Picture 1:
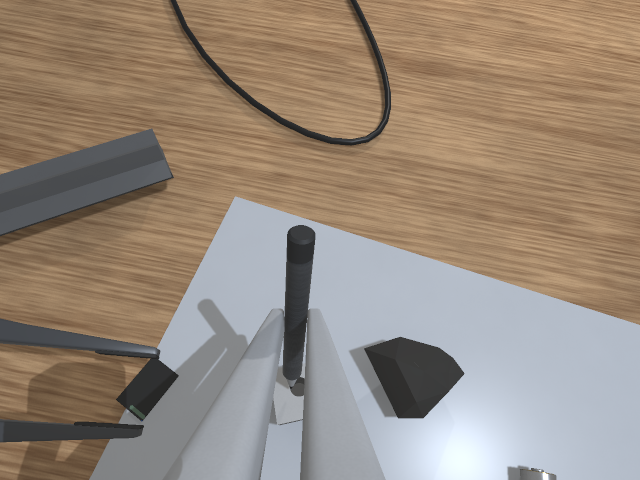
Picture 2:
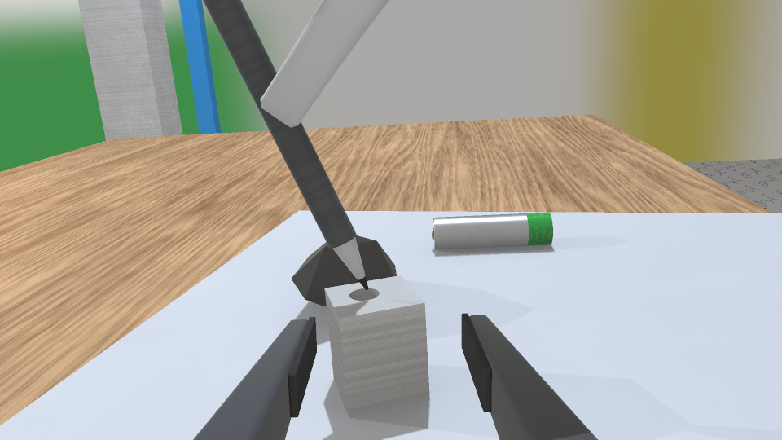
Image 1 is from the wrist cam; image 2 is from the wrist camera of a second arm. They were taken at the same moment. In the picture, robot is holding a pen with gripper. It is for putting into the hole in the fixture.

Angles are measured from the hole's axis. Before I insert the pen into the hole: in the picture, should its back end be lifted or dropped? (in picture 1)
Dropped
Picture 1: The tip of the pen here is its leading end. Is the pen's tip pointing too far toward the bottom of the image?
Yes
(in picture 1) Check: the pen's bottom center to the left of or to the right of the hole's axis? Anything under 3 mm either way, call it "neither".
left
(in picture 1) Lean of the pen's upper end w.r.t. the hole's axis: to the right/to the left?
right
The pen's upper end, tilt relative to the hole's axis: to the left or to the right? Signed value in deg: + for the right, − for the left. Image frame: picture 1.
+2.1
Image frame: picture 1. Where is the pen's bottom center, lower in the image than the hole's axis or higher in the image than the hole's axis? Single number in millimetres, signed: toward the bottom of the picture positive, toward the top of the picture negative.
+1.1
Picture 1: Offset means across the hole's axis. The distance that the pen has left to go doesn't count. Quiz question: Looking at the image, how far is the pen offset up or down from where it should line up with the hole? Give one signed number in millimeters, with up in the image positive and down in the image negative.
-1.1 mm
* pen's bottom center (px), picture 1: (290, 388)
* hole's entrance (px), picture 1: (299, 386)
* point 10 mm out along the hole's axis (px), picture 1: (299, 384)
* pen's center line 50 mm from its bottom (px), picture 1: (294, 336)
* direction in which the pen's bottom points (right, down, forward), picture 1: [-0.08, 0.73, 0.68]
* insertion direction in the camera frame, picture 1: [-0.05, 0.44, 0.90]
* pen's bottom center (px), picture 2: (367, 289)
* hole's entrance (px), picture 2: (364, 294)
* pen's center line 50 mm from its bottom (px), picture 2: (297, 149)
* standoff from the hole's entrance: 3.5 mm
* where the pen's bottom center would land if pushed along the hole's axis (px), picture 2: (368, 299)
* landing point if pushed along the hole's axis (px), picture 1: (291, 388)
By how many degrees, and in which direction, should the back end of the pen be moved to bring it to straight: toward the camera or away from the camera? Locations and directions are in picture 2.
2.2°, toward the camera
